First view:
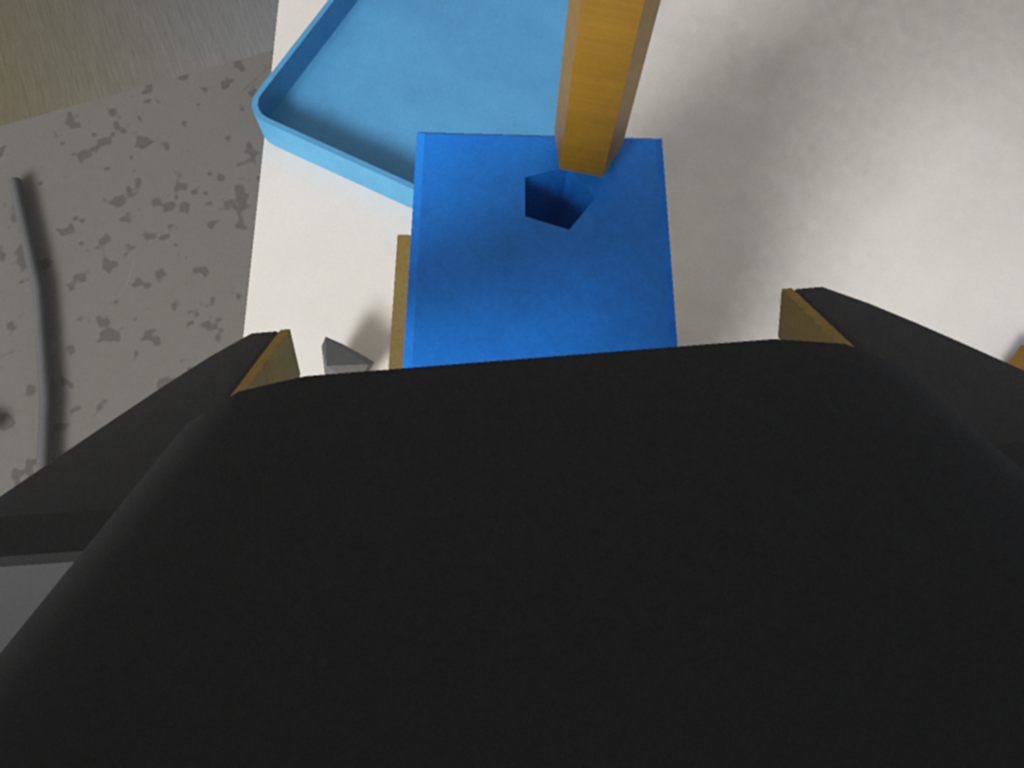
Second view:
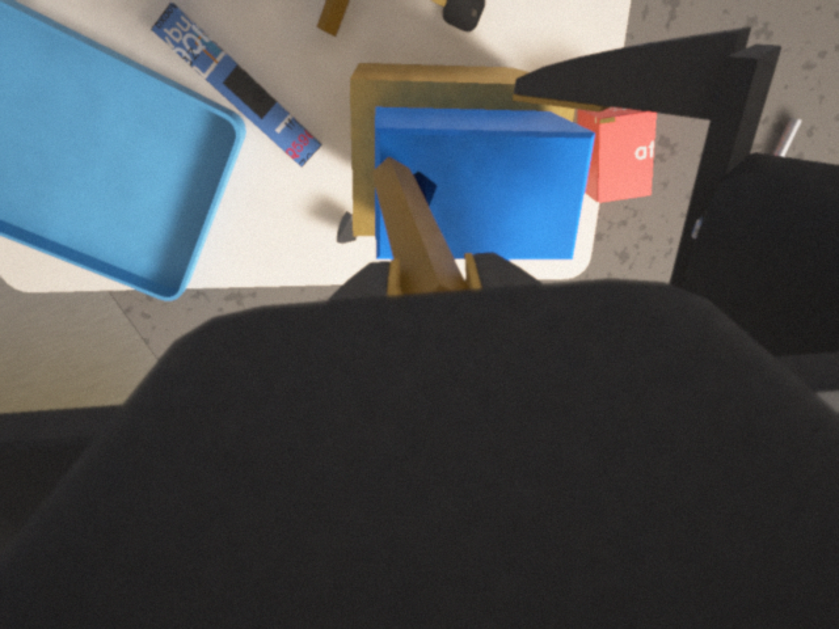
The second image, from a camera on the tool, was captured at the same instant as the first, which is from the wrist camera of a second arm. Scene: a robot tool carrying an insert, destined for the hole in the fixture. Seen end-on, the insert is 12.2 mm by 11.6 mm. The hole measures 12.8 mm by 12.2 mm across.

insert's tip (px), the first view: (586, 147)
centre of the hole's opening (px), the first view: (556, 197)
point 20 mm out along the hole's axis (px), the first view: (568, 119)
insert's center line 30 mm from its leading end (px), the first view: (610, 18)
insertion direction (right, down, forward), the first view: [-0.03, 0.34, 0.94]
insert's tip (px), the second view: (391, 176)
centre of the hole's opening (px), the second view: (417, 191)
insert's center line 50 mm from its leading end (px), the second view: (410, 230)
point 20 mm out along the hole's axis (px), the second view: (422, 208)
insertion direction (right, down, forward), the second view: [-0.06, -0.46, 0.89]
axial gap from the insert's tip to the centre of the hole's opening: 2.1 mm
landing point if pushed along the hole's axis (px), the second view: (390, 174)
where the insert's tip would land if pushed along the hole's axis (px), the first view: (584, 154)

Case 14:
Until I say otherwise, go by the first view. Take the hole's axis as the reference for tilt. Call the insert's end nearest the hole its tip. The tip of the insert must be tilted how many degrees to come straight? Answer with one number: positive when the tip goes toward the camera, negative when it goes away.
+4°

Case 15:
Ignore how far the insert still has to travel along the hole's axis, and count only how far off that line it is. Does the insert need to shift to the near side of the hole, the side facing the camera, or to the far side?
near

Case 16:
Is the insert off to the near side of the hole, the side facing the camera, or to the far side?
far

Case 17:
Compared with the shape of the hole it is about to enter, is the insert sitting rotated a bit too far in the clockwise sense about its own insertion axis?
No

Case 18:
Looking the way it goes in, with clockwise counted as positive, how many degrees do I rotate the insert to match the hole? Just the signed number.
+7

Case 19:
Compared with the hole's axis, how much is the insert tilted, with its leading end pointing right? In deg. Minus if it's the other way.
+1

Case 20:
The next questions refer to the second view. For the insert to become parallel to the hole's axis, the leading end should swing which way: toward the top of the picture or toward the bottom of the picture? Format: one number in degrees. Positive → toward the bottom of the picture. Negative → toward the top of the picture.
+1
